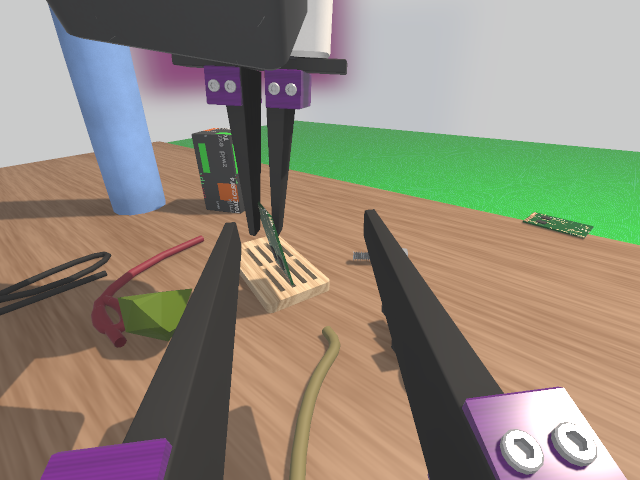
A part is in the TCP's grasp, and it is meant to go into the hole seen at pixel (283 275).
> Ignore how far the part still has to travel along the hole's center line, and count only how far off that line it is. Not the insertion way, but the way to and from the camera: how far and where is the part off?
16 mm too close to the camera
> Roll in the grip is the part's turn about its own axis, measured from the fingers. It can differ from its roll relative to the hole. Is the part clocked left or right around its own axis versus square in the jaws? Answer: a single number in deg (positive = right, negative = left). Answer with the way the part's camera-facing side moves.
32.5
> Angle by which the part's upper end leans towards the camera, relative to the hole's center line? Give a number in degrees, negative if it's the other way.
4.9
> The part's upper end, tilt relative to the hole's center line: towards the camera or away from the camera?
Towards
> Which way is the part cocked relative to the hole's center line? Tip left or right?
Right
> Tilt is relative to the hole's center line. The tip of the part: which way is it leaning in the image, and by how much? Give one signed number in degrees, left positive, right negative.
-10.6°
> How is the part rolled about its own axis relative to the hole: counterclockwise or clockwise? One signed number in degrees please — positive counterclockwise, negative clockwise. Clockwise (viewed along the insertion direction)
-5.9
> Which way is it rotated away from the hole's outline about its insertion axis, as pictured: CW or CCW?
CW
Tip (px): (284, 272)
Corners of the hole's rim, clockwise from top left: (272, 266), (276, 264), (296, 286), (292, 287)
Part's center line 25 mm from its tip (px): (274, 242)
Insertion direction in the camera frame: [0.03, 0.90, 0.44]
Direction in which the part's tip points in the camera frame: [0.19, 0.82, 0.53]
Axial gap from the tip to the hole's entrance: 13 mm
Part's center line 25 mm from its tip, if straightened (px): (281, 239)
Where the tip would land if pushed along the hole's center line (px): (285, 288)
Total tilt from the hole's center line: 11.6°
